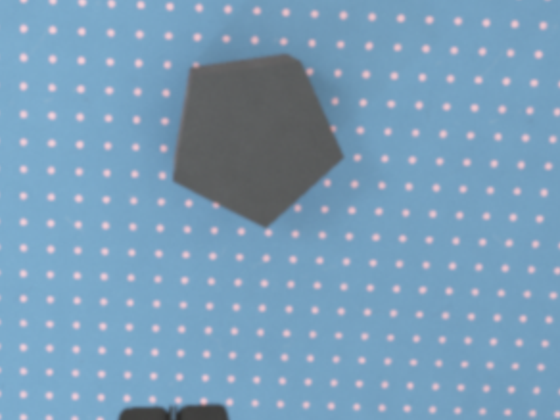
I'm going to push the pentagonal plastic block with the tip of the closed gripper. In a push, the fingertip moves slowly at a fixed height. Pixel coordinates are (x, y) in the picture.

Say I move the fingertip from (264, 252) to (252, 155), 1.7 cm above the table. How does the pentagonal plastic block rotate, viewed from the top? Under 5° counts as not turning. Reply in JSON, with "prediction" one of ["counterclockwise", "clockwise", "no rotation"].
{"prediction": "no rotation"}
